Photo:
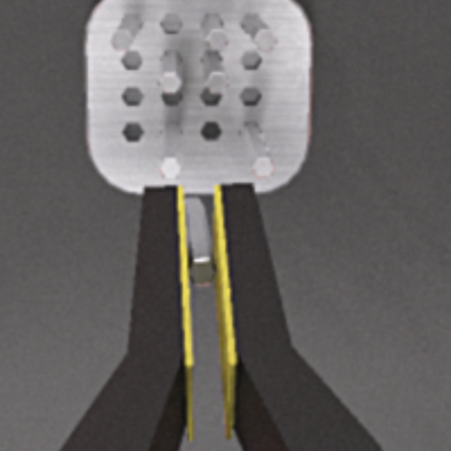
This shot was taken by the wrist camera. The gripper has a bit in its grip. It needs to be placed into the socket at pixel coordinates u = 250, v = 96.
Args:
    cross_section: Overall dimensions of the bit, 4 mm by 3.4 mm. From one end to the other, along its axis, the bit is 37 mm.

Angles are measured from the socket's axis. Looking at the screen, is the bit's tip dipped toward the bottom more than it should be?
Yes
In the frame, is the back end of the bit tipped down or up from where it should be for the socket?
up
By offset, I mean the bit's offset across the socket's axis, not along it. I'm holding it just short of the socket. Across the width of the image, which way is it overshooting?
To the left.
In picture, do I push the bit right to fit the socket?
Yes
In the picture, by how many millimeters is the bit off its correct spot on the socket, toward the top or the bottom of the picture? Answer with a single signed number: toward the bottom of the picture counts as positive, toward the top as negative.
+12 mm
